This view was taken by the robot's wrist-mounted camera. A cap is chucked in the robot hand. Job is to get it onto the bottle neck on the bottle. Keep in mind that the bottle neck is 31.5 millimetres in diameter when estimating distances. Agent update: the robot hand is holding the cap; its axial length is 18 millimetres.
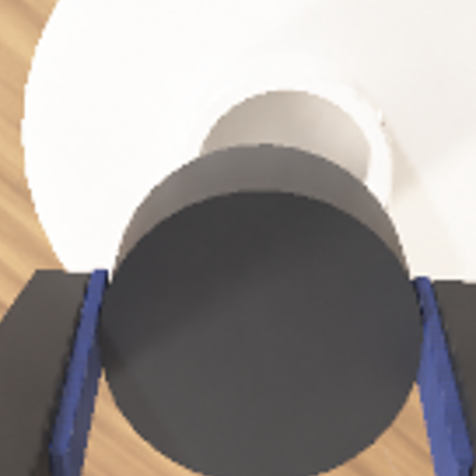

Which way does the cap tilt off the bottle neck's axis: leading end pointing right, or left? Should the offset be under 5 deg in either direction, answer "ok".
ok
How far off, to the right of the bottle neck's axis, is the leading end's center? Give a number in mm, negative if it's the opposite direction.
-3.9
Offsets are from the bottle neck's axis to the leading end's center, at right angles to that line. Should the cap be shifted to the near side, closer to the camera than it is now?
Yes
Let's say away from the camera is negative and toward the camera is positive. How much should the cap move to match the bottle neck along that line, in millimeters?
+4.7 mm
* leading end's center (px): [260, 284]
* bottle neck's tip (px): [285, 178]
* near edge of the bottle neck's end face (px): [282, 74]
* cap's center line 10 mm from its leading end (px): [260, 316]
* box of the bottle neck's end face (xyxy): [180, 74, 390, 274]
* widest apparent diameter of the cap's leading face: 291 px
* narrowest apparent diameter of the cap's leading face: 268 px
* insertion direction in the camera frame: [0.00, -0.43, 0.90]
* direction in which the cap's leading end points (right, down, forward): [0.00, -0.41, 0.91]
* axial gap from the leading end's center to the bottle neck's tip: 27.2 mm
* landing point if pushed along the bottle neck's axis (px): [259, 210]
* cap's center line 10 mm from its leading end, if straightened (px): [260, 318]
